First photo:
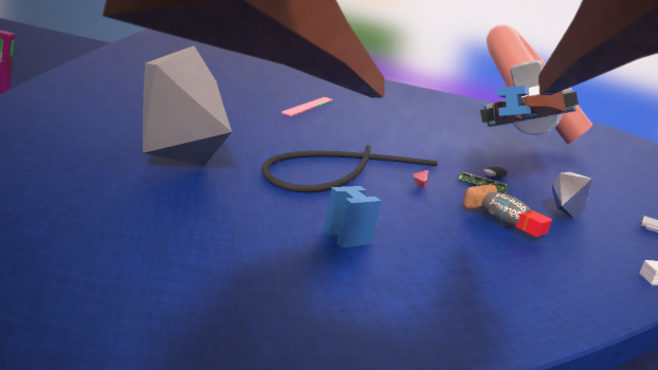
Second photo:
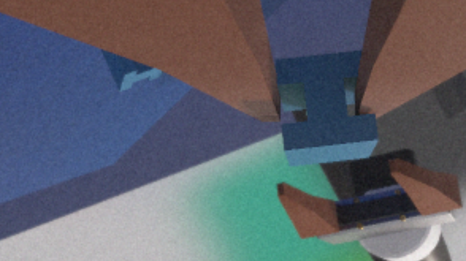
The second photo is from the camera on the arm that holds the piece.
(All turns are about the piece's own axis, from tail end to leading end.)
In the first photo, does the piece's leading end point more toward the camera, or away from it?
toward
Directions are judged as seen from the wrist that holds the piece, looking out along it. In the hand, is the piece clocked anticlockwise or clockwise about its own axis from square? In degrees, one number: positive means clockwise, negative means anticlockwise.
-5.7
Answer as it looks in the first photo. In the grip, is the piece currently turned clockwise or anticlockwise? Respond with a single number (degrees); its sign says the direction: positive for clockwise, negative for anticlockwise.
5.7
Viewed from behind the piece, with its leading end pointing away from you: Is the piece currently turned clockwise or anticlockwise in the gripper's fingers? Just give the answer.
anticlockwise
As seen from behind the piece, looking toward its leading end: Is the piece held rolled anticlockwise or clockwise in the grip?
anticlockwise
